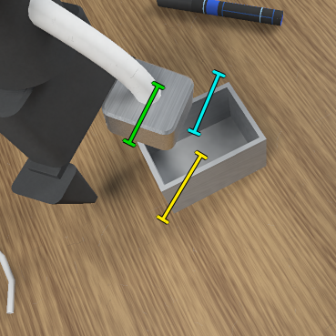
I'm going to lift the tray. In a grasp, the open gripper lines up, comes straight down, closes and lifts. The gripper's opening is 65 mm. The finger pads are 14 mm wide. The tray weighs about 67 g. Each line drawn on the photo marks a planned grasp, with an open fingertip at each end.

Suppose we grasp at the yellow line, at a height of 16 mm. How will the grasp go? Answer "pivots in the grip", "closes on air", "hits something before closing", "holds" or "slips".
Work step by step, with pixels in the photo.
Open fingertips: (162, 219) and (201, 155)
Way in: clear.
The fingers overlap it by 34 mm from their tips.
Width at the pads: 21 mm
Once gripped, the pads press on it about 20° from head-on.
Weight: about 67 g
Center of mass: (202, 150), 50 mm horizontally from the middle of where it's gripped
The pads can hold that.
Answer: holds
